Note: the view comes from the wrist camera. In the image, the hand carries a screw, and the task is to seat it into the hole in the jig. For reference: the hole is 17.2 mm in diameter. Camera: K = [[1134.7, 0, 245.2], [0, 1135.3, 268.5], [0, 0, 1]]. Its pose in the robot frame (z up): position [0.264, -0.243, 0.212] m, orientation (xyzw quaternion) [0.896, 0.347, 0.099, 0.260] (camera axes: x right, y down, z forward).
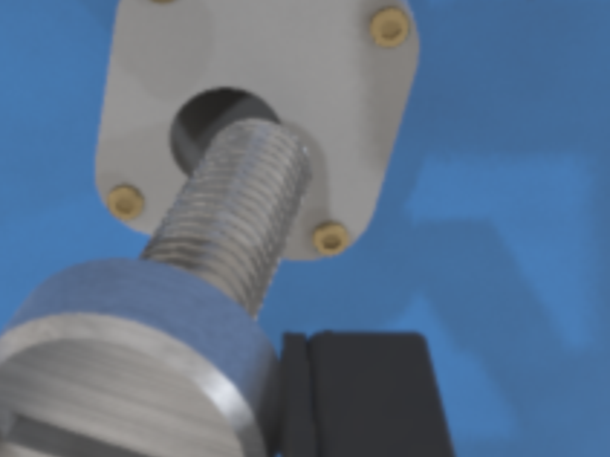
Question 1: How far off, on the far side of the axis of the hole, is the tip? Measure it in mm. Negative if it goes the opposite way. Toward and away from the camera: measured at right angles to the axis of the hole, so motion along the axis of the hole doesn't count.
0
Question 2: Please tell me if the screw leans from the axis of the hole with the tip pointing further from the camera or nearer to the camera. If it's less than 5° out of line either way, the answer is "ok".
ok
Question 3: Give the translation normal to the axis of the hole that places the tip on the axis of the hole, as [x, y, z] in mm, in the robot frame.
[-3.6, -3.2, 0.0]
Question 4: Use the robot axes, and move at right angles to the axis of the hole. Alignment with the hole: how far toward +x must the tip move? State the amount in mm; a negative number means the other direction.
-4
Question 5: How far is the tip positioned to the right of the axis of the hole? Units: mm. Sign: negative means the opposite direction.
5
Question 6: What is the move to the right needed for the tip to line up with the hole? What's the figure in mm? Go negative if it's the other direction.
-5
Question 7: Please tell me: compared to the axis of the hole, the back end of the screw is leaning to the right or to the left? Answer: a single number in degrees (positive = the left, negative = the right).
13
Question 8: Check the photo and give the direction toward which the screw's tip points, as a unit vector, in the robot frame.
[0.19, 0.13, -0.97]
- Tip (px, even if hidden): x=259, y=167
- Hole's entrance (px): x=226, y=140
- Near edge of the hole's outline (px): x=226, y=87
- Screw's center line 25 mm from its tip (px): x=215, y=252
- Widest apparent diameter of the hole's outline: 115 px
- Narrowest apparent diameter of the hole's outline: 104 px
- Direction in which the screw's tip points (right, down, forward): [0.23, -0.50, 0.84]
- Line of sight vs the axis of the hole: 26°
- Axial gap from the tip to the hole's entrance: 9 mm
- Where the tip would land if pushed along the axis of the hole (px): x=259, y=141
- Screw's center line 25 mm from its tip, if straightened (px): x=261, y=260
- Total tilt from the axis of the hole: 13°
